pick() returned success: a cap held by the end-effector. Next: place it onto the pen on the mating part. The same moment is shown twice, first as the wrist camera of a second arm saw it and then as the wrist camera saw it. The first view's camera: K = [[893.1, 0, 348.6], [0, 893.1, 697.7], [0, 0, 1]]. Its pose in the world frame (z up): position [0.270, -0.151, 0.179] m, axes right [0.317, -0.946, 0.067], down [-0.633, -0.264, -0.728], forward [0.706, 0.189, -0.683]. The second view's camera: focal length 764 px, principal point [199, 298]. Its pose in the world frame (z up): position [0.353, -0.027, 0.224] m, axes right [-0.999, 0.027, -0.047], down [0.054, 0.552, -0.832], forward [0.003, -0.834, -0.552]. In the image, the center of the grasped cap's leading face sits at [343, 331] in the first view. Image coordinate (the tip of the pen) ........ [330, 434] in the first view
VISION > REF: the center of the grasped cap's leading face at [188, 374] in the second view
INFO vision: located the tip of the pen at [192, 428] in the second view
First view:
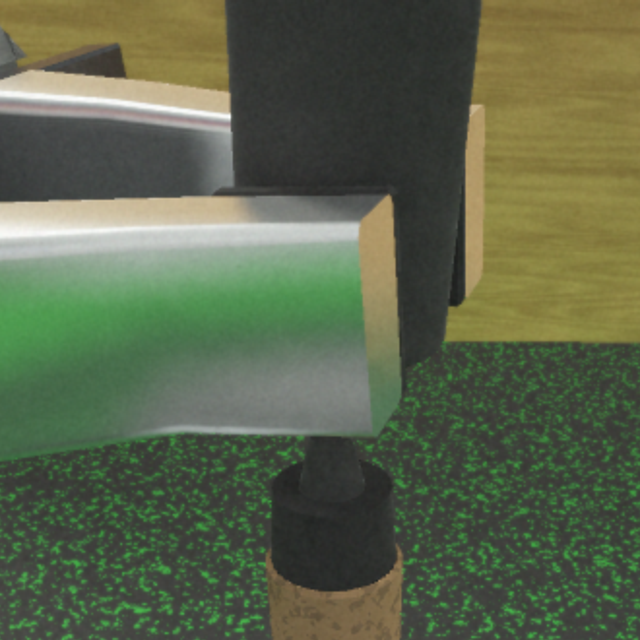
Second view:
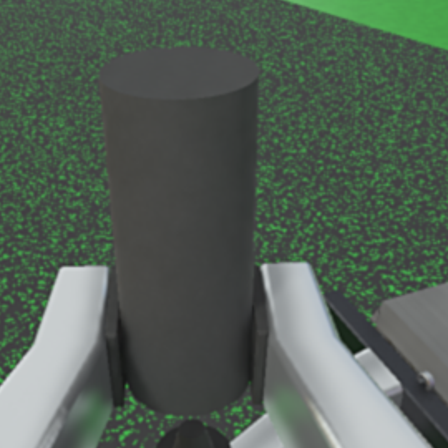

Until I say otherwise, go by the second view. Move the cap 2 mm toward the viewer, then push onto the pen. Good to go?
No. Tilt the cap's rear end 3 degrees toward the viewer, pivoting on its leading end. Then make that move, and slide it straight on.
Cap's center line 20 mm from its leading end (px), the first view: [350, 91]
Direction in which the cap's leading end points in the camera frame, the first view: [-0.03, 0.71, 0.70]
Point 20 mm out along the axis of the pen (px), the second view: [187, 339]
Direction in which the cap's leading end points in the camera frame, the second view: [0.02, 0.82, 0.57]
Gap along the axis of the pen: 11 mm
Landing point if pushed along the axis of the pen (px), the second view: [190, 421]
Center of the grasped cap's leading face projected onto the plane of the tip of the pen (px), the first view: [344, 435]
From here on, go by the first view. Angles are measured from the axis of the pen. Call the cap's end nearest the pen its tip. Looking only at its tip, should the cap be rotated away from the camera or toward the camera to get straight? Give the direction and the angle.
Toward the camera, 2°
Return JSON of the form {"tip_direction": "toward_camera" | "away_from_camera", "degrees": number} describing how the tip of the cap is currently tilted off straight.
{"tip_direction": "away_from_camera", "degrees": 2}
